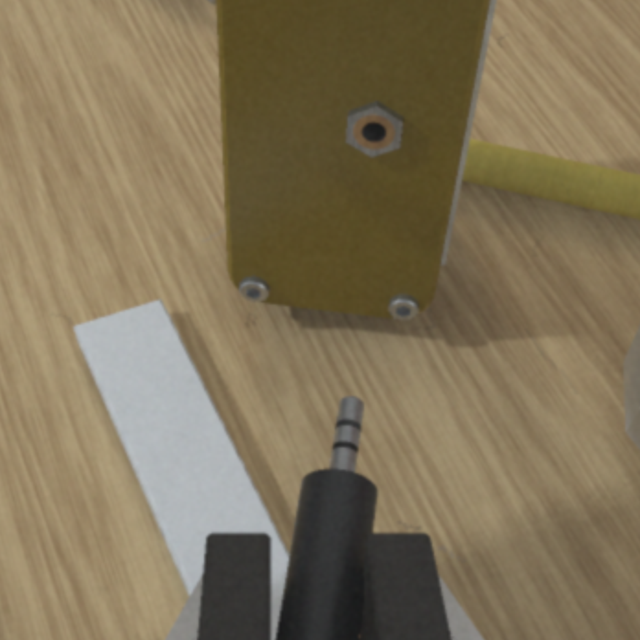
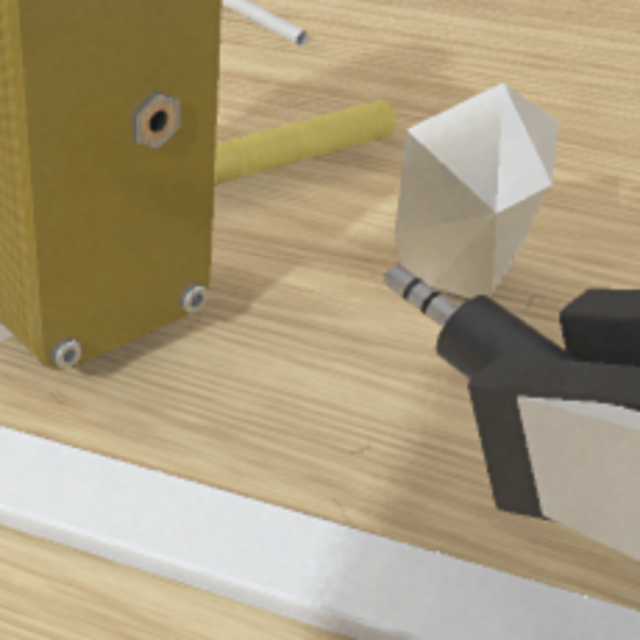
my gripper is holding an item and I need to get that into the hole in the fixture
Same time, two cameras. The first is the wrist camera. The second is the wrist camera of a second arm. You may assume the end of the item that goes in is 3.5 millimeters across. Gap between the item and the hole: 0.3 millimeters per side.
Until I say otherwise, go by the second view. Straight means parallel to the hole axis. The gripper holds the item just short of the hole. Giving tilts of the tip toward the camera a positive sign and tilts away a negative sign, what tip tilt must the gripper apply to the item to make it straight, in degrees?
-2.3°

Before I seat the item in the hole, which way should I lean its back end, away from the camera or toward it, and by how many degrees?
Toward the camera, by 2.3 degrees.

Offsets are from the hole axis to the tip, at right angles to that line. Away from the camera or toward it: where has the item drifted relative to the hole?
Away from it

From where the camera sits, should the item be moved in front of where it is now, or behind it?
in front

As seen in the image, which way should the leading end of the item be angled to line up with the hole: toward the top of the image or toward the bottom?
bottom

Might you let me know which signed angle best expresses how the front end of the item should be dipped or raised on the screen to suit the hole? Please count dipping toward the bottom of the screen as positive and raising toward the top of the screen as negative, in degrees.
+2.6°
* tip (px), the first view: [352, 400]
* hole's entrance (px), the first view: [374, 132]
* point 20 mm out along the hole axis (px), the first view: [359, 219]
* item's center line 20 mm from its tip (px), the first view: [333, 528]
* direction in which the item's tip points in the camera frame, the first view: [0.15, -0.87, 0.47]
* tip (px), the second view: [391, 273]
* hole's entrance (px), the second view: [158, 121]
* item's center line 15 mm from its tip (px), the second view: [469, 331]
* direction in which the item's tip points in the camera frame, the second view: [-0.53, -0.58, 0.62]
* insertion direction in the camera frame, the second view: [-0.53, -0.53, 0.66]
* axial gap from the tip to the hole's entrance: 52.2 mm
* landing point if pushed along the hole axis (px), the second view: [171, 130]
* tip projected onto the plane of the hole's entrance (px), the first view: [389, 147]

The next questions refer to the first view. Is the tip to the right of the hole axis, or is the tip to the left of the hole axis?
right

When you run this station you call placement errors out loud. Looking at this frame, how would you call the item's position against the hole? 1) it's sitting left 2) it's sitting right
2
